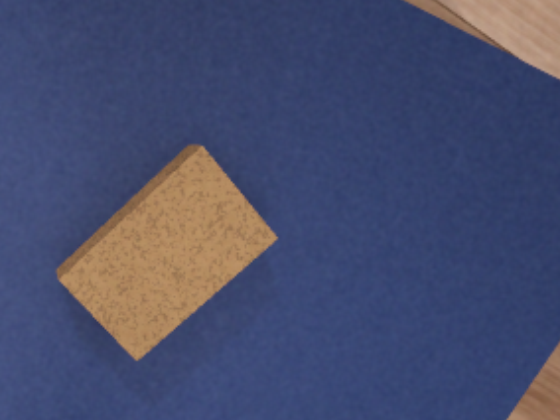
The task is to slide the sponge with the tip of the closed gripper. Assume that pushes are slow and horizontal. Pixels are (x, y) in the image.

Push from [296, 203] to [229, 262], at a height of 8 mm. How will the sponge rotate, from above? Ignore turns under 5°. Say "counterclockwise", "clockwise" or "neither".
clockwise
